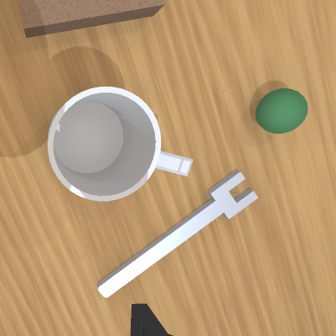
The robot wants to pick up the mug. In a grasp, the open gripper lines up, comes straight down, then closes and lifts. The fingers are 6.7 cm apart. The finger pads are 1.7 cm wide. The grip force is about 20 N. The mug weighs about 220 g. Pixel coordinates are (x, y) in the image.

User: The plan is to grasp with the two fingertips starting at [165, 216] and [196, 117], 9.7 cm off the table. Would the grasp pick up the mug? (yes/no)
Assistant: no
